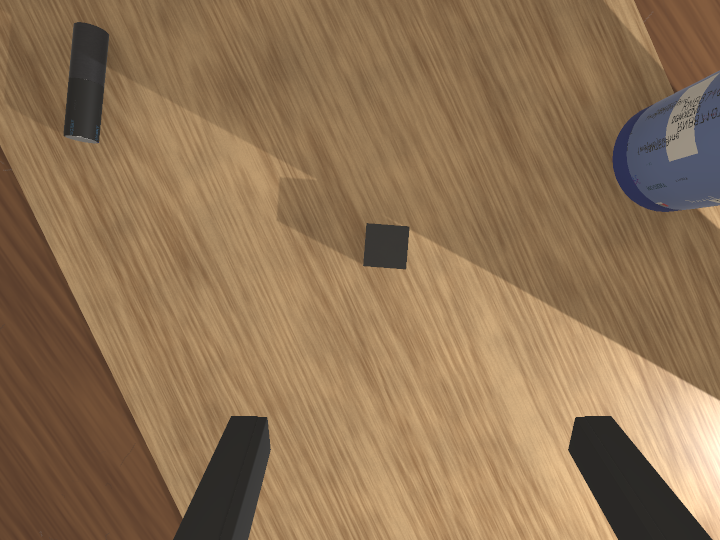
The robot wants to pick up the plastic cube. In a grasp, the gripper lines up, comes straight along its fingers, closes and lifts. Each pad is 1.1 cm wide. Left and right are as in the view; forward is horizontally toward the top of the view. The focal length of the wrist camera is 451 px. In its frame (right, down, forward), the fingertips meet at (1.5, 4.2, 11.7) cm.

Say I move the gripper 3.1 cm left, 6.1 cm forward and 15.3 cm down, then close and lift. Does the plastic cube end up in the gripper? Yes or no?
No

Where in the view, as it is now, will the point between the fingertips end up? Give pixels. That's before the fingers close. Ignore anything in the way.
(335, 227)

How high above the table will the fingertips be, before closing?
1.3 cm

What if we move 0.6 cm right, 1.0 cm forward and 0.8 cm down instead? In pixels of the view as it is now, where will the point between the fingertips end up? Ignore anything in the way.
(437, 387)

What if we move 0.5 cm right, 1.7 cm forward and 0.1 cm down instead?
(439, 367)
